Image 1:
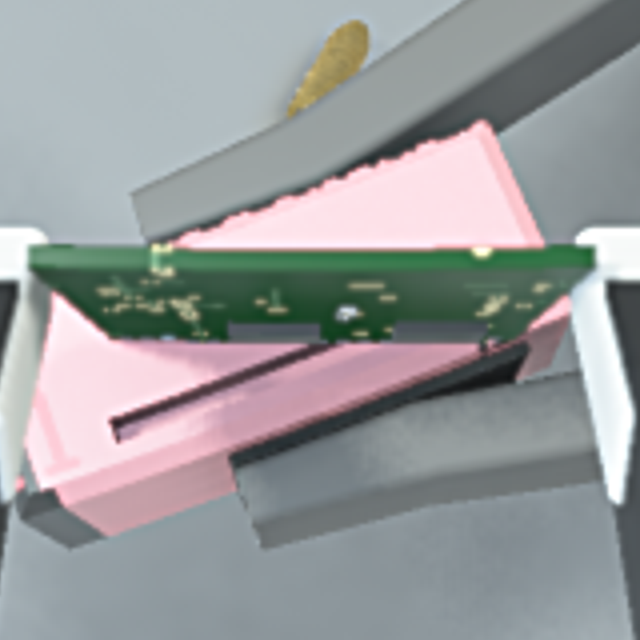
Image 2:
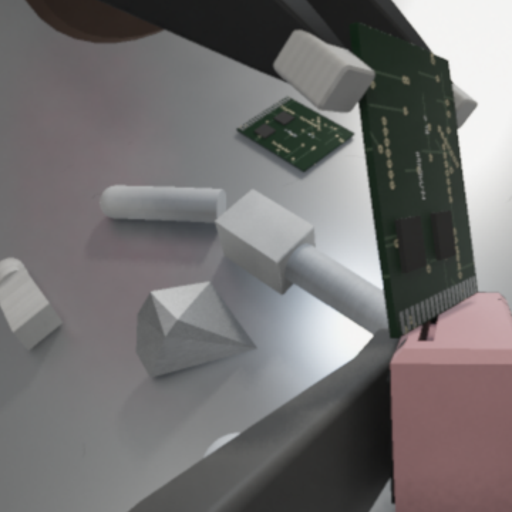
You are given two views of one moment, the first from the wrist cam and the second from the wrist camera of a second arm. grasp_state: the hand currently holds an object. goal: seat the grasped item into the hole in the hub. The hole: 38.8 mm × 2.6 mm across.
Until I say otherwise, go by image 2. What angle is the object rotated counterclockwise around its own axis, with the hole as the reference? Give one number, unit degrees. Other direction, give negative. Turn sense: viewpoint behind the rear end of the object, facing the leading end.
-21

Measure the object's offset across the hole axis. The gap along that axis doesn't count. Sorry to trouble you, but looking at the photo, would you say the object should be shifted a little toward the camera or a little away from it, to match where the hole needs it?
away

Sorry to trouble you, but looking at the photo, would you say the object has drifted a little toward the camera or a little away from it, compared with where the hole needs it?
toward

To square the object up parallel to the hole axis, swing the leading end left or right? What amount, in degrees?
Left, 7°

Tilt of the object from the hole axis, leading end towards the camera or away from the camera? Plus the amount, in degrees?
Towards, 1°

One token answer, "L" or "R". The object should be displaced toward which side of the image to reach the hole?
L
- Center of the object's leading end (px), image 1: (311, 335)
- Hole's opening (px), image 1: (305, 360)
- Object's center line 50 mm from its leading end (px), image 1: (311, 262)
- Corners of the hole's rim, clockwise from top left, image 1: (107, 418), (489, 273), (500, 297), (116, 444)
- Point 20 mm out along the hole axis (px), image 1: (293, 312)
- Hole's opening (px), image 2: (431, 316)
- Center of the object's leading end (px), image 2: (440, 312)
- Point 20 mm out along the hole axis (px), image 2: (431, 211)
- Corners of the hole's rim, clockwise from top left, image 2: (430, 298), (442, 298), (433, 341), (417, 341)
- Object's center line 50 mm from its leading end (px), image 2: (407, 50)
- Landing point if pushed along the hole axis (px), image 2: (440, 317)
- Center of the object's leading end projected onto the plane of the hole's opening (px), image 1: (312, 338)
